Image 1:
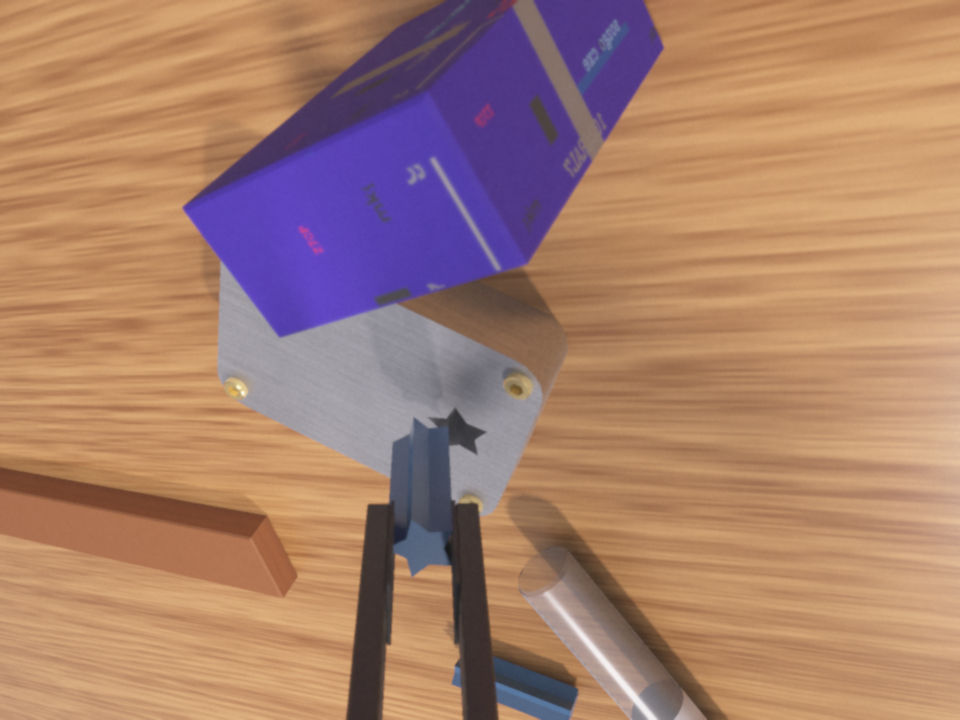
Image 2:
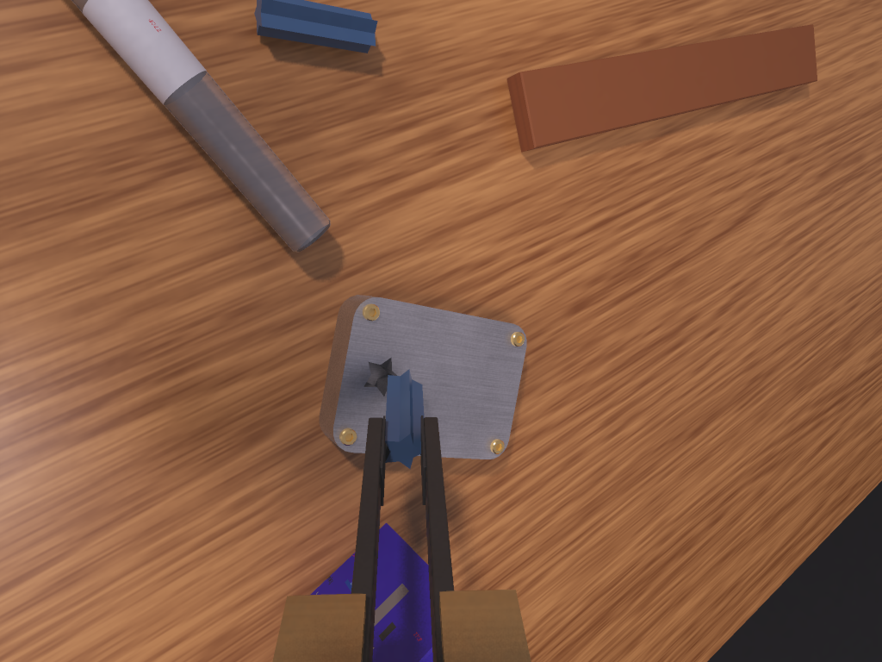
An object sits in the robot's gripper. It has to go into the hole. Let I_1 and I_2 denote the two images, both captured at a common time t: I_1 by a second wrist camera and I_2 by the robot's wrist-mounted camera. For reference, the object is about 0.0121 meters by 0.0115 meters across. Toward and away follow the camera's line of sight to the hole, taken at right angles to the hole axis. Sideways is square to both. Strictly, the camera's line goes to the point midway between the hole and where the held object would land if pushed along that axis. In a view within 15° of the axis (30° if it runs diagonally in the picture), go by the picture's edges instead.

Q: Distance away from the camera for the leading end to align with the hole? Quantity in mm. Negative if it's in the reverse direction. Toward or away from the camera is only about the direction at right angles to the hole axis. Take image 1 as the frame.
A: +0.3
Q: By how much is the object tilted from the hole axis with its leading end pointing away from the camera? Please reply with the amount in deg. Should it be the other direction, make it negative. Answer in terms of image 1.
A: +26.6
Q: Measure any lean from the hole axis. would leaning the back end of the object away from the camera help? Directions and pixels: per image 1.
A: yes
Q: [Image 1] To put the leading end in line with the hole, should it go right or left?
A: right
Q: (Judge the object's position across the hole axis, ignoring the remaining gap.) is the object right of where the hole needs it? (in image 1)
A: no
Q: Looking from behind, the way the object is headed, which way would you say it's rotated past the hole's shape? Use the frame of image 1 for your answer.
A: Counterclockwise.
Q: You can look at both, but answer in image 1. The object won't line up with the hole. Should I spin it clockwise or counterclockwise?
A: Spin it 15.5° clockwise.
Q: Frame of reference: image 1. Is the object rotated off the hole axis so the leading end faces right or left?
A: left
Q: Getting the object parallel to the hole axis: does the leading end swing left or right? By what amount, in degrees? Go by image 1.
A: right, 15.6°
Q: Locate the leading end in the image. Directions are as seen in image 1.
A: (423, 442)
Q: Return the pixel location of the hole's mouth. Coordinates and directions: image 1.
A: (457, 431)
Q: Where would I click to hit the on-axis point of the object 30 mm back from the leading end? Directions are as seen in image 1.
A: (423, 526)
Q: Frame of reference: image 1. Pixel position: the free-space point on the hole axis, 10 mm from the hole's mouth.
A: (438, 464)
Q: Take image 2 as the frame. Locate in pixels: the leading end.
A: (403, 384)
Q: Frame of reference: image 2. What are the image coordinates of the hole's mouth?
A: (381, 376)
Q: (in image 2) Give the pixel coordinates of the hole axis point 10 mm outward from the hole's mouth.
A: (393, 381)
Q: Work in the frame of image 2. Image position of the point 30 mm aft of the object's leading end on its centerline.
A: (403, 437)
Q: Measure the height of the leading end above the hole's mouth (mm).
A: 7.4 mm
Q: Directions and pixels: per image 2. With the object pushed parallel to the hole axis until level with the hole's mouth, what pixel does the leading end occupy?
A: (394, 380)
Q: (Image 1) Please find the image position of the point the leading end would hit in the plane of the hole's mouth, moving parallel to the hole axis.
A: (437, 418)
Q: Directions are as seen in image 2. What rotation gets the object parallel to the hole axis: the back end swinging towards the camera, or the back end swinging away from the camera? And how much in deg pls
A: away, 14.0°
